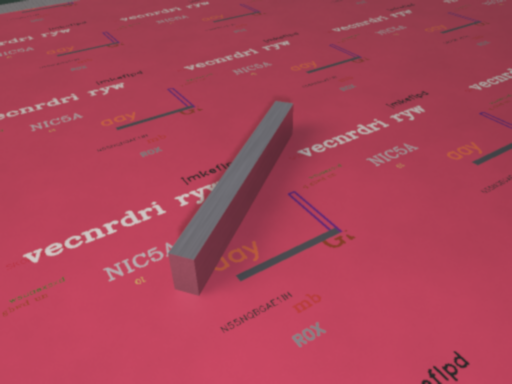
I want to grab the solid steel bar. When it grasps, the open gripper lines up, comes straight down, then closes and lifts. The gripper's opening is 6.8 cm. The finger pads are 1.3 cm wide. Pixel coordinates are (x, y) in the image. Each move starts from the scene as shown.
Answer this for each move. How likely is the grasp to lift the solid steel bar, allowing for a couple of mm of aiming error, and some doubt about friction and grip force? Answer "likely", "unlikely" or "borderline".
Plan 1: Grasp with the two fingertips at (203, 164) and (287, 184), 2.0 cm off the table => likely
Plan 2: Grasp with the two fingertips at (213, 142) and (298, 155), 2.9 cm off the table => borderline
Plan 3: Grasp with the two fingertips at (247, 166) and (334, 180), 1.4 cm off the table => unlikely
